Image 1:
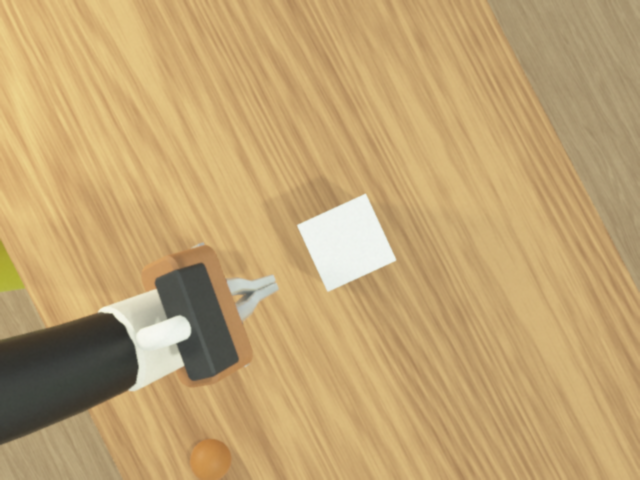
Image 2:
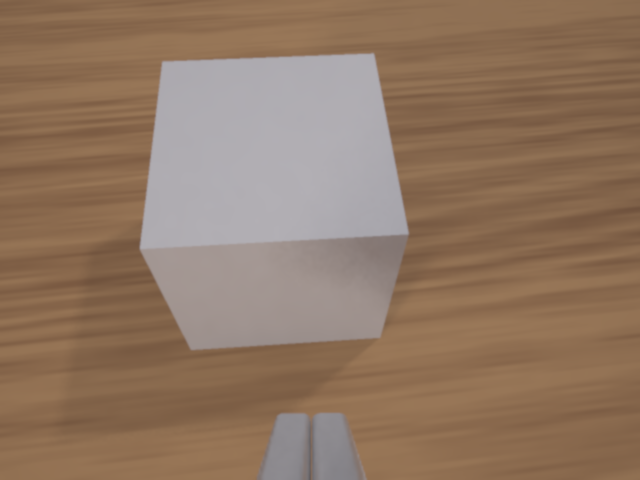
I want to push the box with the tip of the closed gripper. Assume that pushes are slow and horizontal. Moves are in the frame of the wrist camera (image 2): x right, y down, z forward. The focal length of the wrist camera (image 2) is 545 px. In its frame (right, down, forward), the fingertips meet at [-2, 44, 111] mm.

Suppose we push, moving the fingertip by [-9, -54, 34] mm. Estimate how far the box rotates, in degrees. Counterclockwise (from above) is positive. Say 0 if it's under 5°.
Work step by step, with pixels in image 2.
The push goes from [311, 454] to [280, 200].
In image 2, it goes mostly up.
The center of mass is at [278, 208]. Projected to the push's height, it's at [275, 172].
The push's line passes through the center of mass.
Pushing up, through the center of mass, slides it with almost no turn.
Answer: 0
